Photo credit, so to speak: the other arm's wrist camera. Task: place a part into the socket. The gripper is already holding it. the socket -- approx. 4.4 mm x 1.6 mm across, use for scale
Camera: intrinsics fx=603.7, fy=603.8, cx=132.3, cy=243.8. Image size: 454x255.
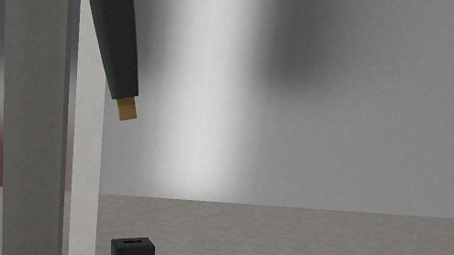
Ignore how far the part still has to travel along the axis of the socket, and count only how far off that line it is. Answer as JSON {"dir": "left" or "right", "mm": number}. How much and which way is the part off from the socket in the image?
{"dir": "left", "mm": 1.5}
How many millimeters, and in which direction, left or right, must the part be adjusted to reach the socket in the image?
1.5 mm, right
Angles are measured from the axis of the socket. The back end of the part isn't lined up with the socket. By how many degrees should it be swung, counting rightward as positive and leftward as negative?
+9°
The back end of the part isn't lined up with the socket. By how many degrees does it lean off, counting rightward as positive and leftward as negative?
-9°
